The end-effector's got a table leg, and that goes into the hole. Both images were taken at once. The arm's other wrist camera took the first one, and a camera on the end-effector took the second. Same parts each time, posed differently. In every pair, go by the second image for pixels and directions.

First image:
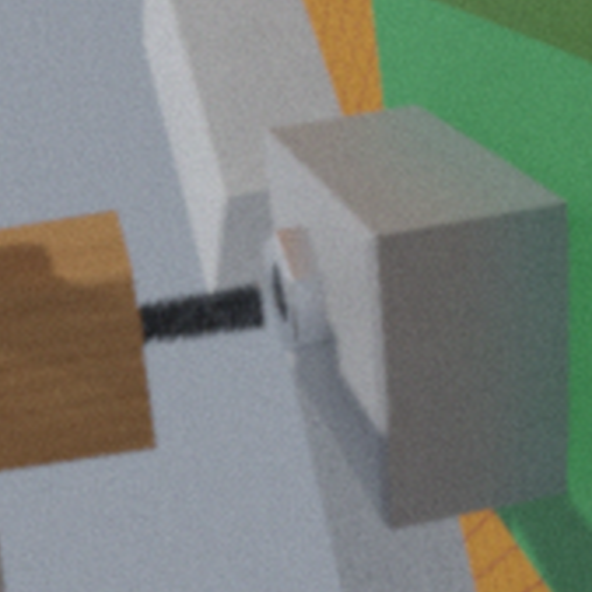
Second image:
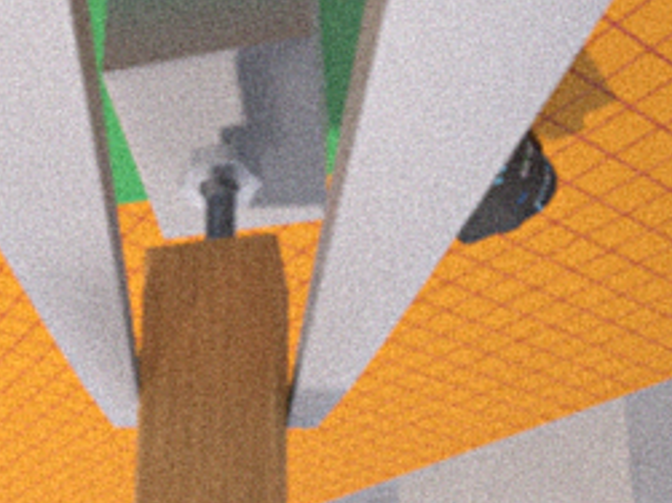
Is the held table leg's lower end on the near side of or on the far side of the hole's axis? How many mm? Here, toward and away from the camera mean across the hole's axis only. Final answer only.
1.2 mm to the near side
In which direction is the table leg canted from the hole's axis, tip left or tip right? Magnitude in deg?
0°
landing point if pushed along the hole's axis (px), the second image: (221, 185)

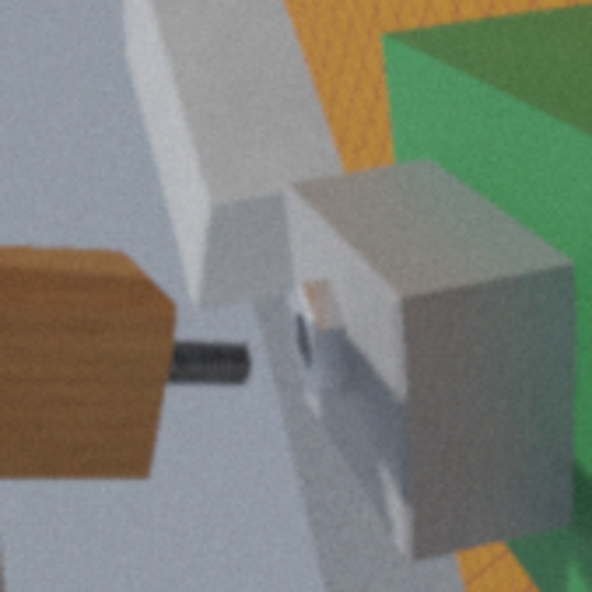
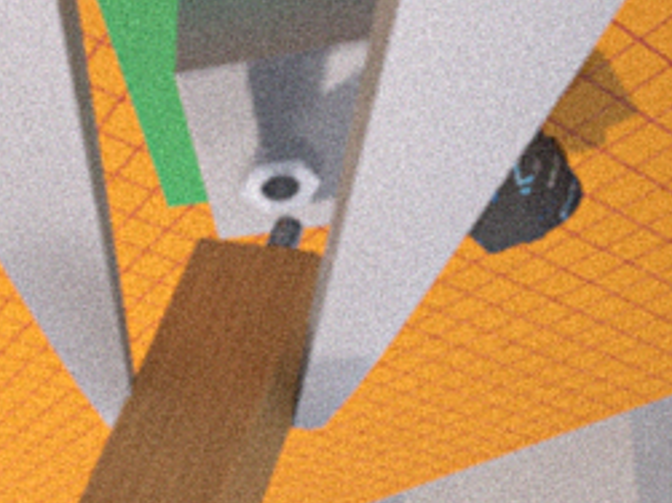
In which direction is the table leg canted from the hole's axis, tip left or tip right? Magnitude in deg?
18° right
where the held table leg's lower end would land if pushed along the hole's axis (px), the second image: (289, 189)
